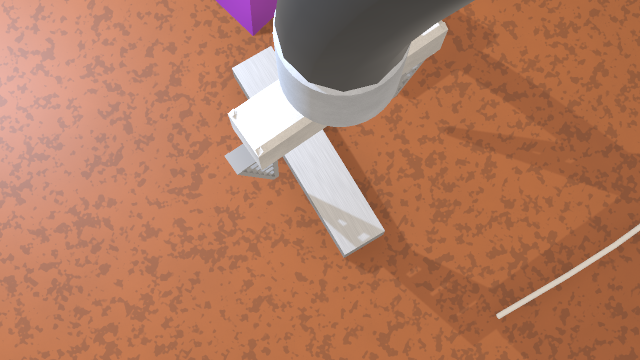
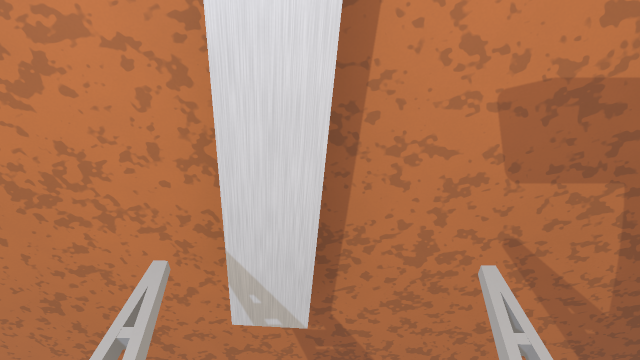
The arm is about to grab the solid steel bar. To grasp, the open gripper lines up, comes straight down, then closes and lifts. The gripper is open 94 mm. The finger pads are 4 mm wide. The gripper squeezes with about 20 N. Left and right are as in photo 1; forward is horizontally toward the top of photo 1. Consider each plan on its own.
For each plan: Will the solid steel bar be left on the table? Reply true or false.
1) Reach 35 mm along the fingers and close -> false
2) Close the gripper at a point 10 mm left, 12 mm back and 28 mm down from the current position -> false
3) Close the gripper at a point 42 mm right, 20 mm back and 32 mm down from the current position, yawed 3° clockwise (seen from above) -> true
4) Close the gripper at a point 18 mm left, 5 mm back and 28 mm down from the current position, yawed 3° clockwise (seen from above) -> false
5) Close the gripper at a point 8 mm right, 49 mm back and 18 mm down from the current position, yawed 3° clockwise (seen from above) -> true
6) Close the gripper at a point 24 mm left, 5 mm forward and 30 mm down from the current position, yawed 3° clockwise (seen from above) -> false
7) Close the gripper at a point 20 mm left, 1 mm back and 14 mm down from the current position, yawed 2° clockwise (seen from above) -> true
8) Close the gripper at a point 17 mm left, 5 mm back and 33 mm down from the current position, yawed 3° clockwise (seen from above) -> false
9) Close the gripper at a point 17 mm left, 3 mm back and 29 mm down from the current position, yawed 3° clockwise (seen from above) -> false
